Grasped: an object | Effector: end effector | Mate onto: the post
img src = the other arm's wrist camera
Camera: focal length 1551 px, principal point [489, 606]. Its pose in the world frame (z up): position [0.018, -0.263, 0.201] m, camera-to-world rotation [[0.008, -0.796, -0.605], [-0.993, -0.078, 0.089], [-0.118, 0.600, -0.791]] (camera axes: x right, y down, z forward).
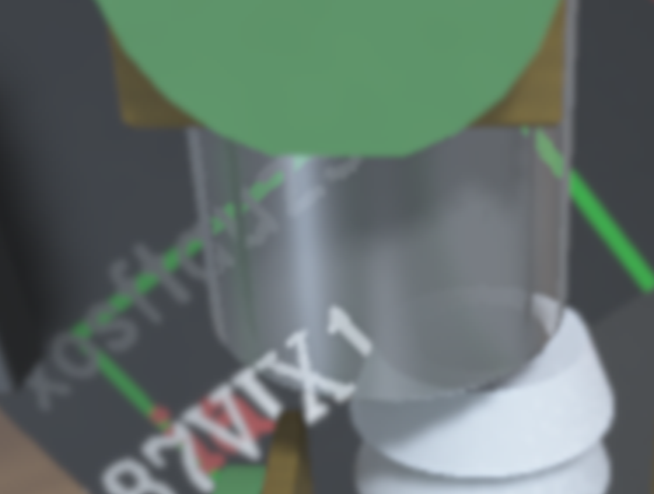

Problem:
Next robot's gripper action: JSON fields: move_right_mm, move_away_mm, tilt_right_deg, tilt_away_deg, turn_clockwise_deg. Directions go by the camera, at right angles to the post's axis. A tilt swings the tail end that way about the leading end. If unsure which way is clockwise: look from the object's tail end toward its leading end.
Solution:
{"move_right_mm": 5.3, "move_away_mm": 0.9, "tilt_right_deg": 0, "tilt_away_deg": 2, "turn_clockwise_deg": 0}

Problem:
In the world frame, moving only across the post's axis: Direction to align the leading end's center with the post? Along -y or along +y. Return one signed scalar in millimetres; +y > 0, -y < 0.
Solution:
-5

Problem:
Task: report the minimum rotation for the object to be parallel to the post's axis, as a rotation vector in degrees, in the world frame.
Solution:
[0, 2, 0]

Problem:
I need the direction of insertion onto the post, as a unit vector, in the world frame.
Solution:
[-1.00, 0.00, -0.04]

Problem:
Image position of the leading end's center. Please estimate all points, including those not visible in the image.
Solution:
[390, 305]

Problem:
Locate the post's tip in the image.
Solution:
[481, 336]

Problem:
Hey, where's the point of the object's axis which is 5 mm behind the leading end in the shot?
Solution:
[386, 226]

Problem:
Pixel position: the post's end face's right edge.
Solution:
[586, 334]

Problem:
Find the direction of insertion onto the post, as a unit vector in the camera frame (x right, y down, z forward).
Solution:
[0.00, 0.77, 0.63]

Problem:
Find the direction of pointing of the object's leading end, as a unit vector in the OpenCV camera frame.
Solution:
[0.00, 0.75, 0.66]

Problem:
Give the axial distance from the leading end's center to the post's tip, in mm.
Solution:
3

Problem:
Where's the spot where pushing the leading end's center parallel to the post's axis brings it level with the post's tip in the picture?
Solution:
[391, 345]

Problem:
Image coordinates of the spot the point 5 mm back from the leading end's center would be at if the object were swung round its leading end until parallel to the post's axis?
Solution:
[386, 225]
